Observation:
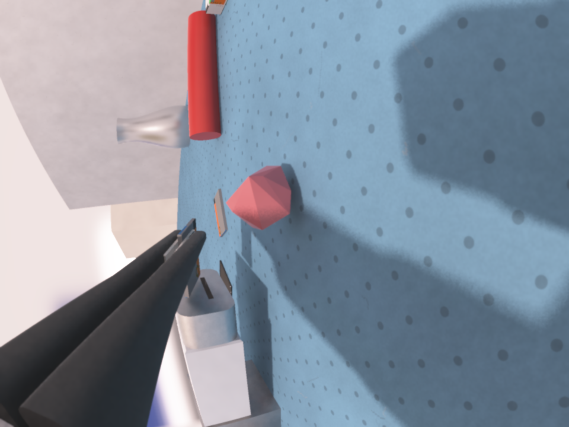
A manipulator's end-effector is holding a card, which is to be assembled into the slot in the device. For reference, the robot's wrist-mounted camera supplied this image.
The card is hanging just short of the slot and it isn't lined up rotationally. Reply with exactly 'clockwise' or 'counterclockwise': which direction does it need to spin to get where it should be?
counterclockwise
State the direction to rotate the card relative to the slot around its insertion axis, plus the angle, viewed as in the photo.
counterclockwise, 23.7°
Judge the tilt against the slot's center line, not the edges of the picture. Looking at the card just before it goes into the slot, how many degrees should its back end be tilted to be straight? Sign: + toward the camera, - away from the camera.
-2.5°
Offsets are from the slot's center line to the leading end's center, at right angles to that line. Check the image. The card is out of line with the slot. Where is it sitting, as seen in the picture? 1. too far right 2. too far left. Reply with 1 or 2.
2
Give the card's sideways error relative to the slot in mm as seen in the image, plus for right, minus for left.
-6.6 mm
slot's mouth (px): [206, 287]
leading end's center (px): [193, 285]
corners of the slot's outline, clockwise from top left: [199, 277], [204, 277], [214, 298], [208, 299]
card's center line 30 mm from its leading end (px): [187, 229]
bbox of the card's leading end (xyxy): [185, 274, 200, 297]
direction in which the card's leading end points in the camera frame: [-0.02, 0.96, 0.28]
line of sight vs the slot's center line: 62.1 degrees
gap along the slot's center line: 1.6 mm
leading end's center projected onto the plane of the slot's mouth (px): [193, 287]
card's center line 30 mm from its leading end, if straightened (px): [186, 229]
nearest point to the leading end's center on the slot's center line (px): [206, 284]
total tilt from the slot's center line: 2.6 degrees
